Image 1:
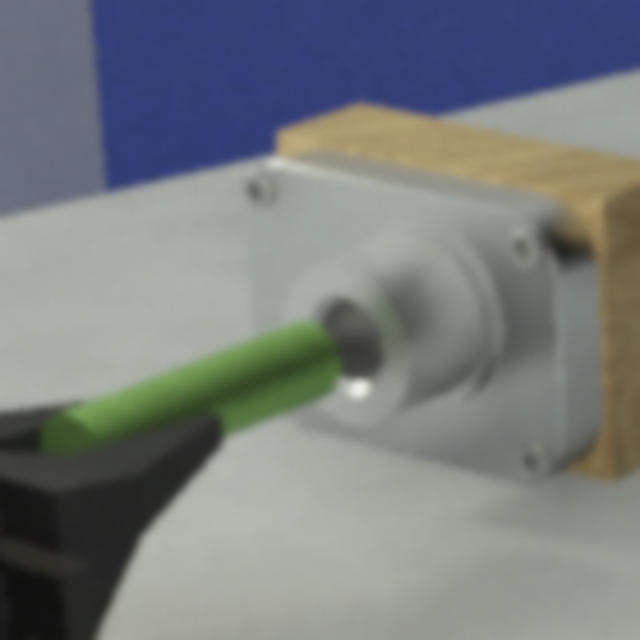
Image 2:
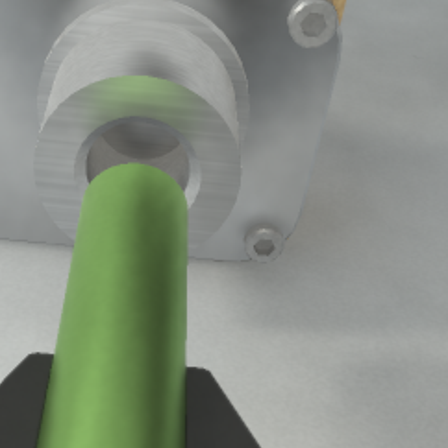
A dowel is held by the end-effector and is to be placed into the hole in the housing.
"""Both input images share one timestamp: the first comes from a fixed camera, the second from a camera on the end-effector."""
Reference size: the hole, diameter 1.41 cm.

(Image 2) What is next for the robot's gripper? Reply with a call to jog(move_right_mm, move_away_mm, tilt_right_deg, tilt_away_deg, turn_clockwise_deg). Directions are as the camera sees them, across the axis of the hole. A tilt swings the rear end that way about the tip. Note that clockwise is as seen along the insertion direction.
jog(-0.1, 0.0, 0, 0, 0)
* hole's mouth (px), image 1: (346, 345)
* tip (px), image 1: (310, 359)
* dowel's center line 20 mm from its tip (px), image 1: (225, 393)
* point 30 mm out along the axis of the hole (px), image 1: (220, 395)
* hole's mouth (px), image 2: (137, 176)
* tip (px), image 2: (134, 211)
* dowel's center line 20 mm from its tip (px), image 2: (125, 308)
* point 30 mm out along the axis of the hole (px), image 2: (124, 315)
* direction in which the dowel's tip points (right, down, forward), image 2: [0.03, -0.69, 0.72]
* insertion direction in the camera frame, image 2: [0.03, -0.69, 0.73]
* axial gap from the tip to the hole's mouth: 9 mm
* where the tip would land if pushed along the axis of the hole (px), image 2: (138, 176)
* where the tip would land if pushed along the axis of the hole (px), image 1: (346, 345)
